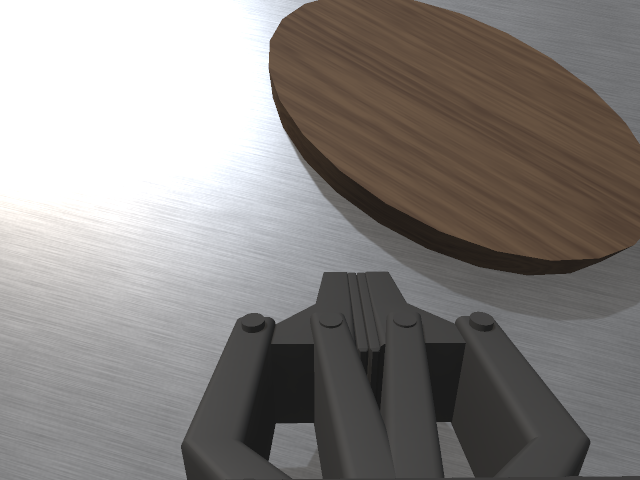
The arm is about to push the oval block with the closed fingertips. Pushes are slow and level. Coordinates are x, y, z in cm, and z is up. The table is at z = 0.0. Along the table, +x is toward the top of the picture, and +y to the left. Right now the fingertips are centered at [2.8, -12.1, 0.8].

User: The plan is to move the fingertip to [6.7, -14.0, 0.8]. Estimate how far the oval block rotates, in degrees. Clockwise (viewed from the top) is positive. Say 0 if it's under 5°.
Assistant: 0

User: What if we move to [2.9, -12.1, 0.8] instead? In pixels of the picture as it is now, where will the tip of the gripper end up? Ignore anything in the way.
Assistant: [354, 302]

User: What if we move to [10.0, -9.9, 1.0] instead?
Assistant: [278, 76]

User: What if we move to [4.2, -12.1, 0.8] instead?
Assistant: [353, 255]
